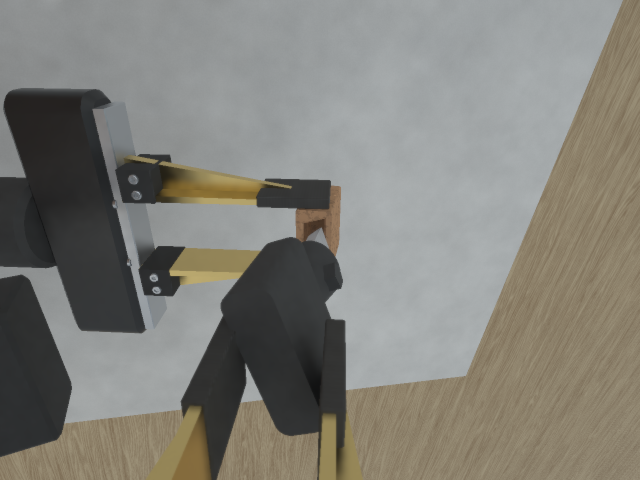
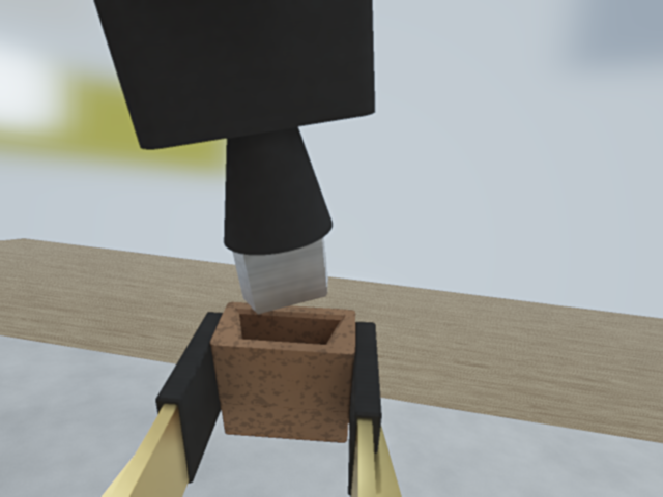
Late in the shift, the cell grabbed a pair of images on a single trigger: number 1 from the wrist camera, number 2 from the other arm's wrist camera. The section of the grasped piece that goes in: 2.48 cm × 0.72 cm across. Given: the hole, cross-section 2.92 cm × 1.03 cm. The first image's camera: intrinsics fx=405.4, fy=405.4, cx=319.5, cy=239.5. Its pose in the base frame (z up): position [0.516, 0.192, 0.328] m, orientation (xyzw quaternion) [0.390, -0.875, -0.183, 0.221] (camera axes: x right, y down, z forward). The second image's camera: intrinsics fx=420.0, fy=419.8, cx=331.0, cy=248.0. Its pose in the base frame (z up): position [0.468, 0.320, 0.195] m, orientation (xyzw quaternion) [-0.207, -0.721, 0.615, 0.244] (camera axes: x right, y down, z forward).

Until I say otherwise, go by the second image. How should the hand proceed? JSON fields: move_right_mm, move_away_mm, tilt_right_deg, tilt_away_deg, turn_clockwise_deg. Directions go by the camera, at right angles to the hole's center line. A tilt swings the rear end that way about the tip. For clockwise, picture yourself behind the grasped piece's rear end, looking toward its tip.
{"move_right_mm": -1.0, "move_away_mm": -5.6, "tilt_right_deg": 6, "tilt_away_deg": -1, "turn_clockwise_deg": 21}
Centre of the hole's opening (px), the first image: (313, 245)
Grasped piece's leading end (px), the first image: (322, 251)
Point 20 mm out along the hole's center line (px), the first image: (305, 265)
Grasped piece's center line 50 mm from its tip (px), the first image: (301, 302)
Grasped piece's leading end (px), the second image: (289, 298)
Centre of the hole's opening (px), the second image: (286, 326)
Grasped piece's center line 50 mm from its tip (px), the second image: (260, 115)
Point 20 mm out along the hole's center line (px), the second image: (285, 265)
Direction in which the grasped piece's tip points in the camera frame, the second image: [0.08, 0.86, 0.51]
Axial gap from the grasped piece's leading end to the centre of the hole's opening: 5 mm
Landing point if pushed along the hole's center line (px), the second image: (290, 312)
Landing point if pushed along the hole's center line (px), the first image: (324, 246)
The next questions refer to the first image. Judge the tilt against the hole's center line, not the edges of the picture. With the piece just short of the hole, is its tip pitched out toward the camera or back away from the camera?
Back away from the camera
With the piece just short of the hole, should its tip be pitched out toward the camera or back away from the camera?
Out toward the camera
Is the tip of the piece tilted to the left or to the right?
The tip is tilted to the right.
